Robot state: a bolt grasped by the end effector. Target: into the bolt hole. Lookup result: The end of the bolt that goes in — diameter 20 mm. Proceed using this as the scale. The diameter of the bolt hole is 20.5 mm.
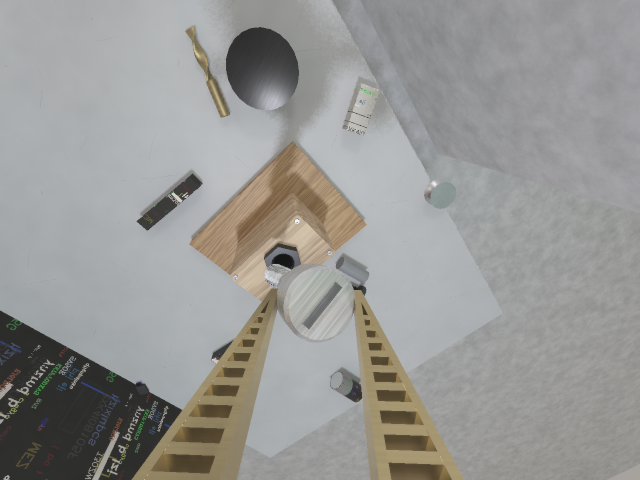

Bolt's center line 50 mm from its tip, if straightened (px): (275, 311)
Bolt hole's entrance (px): (283, 263)

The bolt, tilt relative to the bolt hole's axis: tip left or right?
Left

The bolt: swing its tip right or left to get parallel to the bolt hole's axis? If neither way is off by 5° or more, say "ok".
Right
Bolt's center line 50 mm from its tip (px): (288, 283)
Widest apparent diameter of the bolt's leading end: 21 px
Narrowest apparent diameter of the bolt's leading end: 20 px
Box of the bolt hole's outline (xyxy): [273, 255, 292, 271]
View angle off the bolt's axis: 13°

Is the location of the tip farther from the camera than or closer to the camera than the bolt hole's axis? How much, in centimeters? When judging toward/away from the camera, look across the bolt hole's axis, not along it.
Closer, 1.5 cm
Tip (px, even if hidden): (274, 274)
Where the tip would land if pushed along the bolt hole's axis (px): (274, 251)

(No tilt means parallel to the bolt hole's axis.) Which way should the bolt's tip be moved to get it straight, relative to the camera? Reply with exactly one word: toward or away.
toward
